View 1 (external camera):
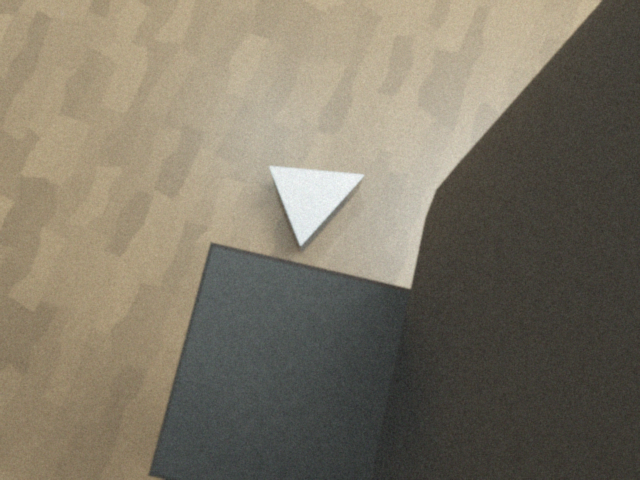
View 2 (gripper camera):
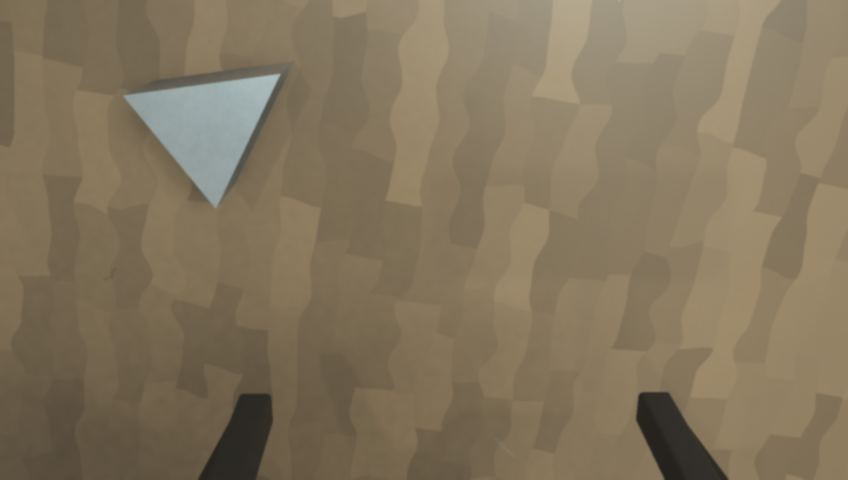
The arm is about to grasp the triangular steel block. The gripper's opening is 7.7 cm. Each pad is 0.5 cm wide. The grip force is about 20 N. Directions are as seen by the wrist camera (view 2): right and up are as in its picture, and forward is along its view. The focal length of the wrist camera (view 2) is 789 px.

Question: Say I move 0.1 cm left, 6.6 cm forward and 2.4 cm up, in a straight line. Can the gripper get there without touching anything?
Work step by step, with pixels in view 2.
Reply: Path of the gripper's tip: (455, 407) to (442, 278)
Height above the table: 5.5 cm to -1.5 cm
After 5.5 cm, a finger hits the table at (586, 309).
Answer: No.
